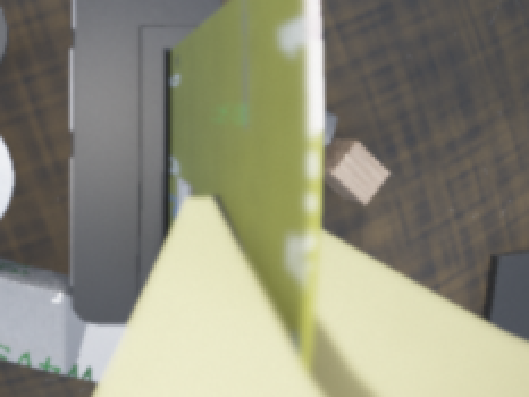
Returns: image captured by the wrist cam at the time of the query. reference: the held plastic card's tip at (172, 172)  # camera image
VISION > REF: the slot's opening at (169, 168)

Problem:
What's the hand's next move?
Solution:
It's lined up and straight, so slide it straight in.
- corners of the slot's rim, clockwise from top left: (166, 54), (172, 54), (169, 278), (163, 278)
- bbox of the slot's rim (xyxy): [163, 54, 172, 278]
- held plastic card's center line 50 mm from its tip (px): (219, 211)
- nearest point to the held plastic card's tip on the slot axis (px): (172, 171)
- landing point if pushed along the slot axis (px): (169, 169)
